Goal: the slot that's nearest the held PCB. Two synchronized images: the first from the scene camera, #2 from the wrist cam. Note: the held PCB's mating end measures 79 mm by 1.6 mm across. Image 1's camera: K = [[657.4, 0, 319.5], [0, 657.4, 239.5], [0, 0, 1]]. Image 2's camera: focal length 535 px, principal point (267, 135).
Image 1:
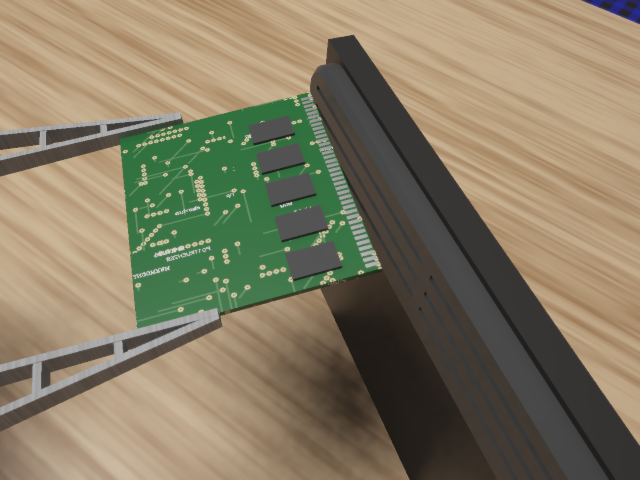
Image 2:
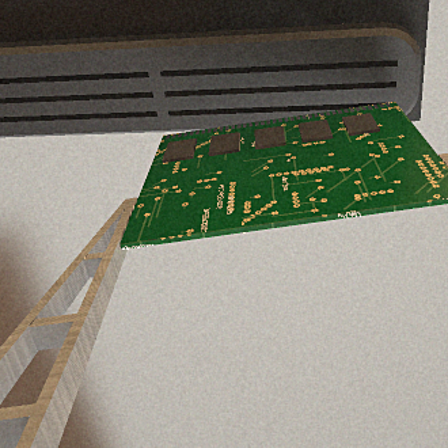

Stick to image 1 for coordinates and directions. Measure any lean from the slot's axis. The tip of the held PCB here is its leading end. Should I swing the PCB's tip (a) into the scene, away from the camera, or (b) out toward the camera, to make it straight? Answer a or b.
a
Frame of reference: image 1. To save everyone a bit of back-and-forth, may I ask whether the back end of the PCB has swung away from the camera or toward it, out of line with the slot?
Away
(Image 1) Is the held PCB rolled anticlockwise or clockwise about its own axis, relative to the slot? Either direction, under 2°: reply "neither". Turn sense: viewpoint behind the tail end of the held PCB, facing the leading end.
Anticlockwise
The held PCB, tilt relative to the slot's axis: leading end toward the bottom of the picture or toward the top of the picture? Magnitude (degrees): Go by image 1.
1° up
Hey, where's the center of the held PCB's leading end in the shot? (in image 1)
(342, 170)
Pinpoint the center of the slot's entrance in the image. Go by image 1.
(364, 166)
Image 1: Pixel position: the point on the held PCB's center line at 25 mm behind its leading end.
(262, 191)
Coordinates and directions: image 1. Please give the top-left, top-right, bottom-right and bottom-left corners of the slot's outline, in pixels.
(318, 86), (421, 259), (420, 264), (318, 91)
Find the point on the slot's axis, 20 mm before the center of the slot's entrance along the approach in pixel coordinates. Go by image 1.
(303, 180)
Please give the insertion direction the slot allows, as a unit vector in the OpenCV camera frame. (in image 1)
[0.93, -0.25, 0.28]
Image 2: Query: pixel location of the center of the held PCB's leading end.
(278, 120)
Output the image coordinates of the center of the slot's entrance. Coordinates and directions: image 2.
(279, 109)
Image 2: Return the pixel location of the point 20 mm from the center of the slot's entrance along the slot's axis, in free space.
(276, 139)
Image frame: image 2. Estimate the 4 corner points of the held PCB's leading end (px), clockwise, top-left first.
(168, 134), (389, 102), (390, 106), (169, 138)
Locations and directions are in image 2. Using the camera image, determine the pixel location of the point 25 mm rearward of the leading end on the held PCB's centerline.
(283, 150)
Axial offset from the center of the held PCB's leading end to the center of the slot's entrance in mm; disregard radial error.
7.4 mm
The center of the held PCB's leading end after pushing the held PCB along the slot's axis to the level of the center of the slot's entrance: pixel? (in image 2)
(280, 109)
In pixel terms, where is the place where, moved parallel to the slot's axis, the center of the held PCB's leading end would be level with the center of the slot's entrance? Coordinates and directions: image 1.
(364, 165)
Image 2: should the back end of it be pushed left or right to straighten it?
left
